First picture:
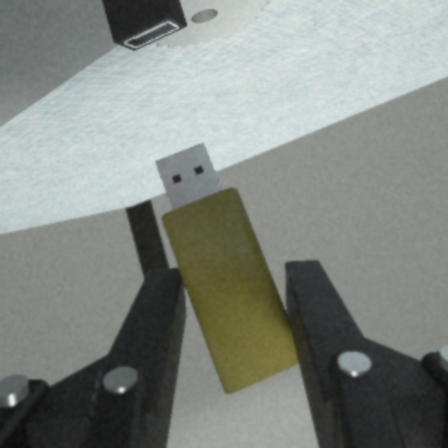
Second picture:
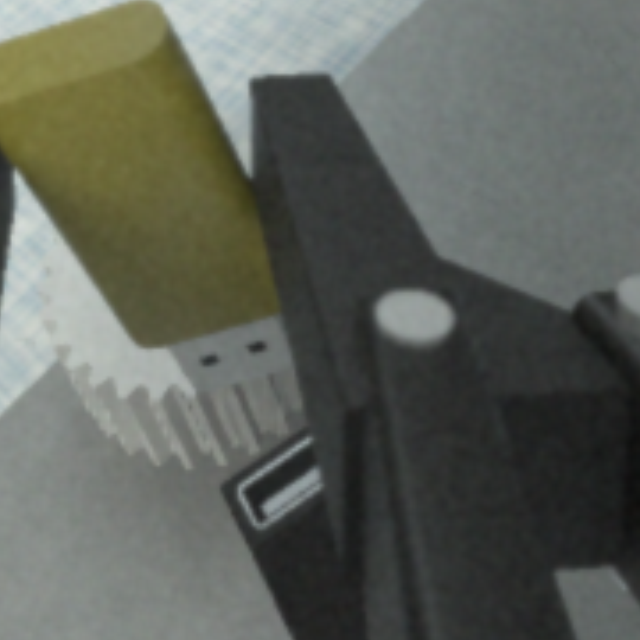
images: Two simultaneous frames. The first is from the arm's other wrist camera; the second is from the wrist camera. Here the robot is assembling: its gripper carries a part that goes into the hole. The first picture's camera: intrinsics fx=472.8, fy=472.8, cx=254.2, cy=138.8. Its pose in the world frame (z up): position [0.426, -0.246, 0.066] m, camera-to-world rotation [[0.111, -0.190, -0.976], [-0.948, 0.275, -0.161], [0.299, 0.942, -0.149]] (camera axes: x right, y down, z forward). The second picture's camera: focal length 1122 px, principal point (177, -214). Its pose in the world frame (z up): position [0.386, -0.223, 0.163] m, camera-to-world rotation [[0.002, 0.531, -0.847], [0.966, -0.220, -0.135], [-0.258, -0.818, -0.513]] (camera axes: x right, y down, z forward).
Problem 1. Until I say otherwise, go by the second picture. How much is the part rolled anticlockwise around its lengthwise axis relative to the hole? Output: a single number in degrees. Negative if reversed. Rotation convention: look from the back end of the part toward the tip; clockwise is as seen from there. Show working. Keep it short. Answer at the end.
Across its tip, its midline runs from (195, 375) to (298, 346)
Matched to the hole, that would run from (200, 394) to (291, 328)
So it's rolled about 22° clockwise
Final answer: -22

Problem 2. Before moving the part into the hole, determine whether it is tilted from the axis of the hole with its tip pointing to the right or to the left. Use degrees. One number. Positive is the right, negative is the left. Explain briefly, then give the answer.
Tip at (246, 360)
50 mm back along its center line: (72, 63)
If it were straight, that would be at (115, 39)
The difference has a component of 48.9 px to the left
At about 11.76 px/mm, that's 48.9 / 11.76 = 4.2 mm
Its back end leans asin(4.2 / 50) = 5° that way, so its tip points to the right
Final answer: +5

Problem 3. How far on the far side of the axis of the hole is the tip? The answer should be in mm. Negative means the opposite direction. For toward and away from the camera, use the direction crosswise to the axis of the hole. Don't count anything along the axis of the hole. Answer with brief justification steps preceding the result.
The second picture: tip at (246, 360), hole at (291, 478)
The first picture: tip at (180, 153), hole at (151, 35)
Let g be the gap along the axis, d the offset away from the second picture's camera, and s the offset to the right in the second picture
s ≈ 0.4 mm
In the second picture it looks 11.8 mm out along the axis: 0.46 g + 0.89 d = 11.8
In the first picture it looks 27.4 mm out along the axis: 0.91 g + 0.39 d + 0.12 s = 27.4
Solving: g = 31.3 mm, d = -2.9 mm
Final answer: -2.9
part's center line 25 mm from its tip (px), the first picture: (219, 255)
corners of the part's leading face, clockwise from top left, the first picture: (154, 161), (203, 142), (205, 145), (157, 164)
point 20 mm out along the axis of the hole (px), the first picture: (173, 110)
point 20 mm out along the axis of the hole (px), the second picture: (256, 392)
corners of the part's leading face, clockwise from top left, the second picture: (193, 355), (295, 326), (302, 366), (196, 395)
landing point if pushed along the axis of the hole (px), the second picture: (303, 500)
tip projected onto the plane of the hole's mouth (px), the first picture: (145, 31)

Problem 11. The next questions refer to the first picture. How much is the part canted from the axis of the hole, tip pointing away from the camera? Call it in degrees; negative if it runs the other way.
+2

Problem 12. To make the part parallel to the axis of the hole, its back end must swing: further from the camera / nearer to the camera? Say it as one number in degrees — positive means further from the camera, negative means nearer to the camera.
+2
